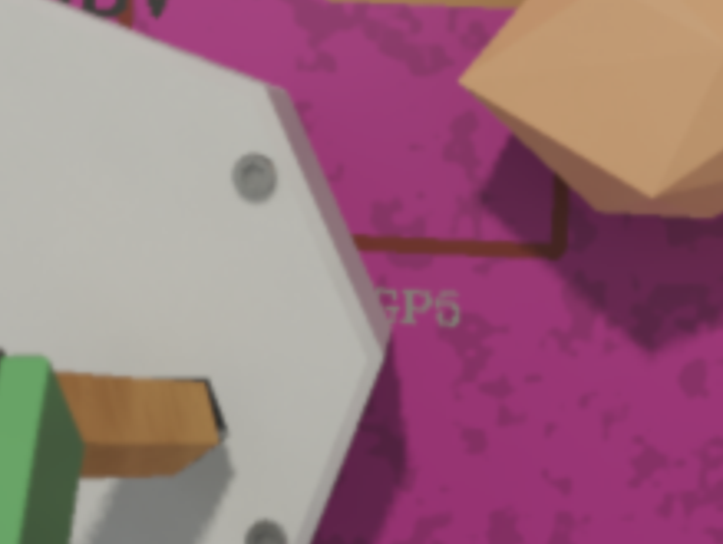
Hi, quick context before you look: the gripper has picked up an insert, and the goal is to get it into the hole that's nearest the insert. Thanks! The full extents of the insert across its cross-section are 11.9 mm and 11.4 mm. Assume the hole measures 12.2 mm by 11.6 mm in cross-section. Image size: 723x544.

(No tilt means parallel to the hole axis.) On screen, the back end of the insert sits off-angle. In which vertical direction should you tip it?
Down

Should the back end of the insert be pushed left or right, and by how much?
Right, 19°
